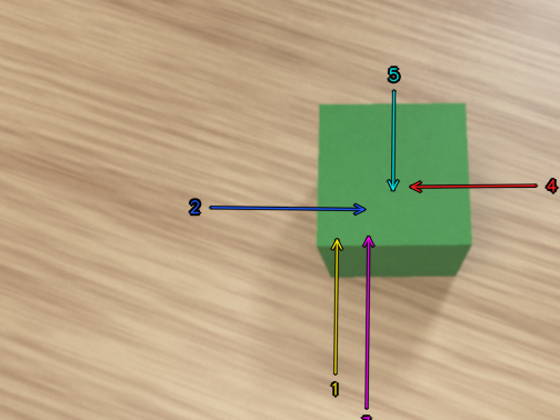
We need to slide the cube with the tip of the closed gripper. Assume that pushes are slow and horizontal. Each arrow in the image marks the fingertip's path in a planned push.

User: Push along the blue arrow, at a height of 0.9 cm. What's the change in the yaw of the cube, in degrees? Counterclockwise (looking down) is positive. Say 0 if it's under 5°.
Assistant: 0

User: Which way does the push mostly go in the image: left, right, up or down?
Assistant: right

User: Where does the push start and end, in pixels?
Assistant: From [210, 207] to [363, 209]
